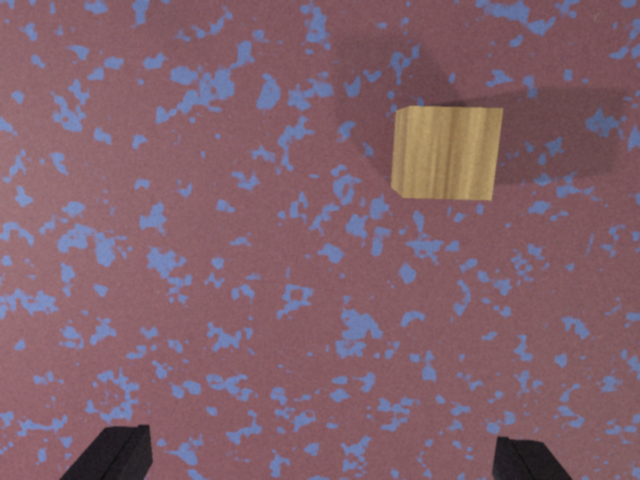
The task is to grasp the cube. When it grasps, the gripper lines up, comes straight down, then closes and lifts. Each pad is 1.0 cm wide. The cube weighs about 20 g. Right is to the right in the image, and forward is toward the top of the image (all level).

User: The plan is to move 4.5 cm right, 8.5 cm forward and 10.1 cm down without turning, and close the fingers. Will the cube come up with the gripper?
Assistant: No

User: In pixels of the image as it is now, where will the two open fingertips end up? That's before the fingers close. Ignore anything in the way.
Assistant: (348, 81) and (533, 84)

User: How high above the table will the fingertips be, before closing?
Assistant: 0.8 cm
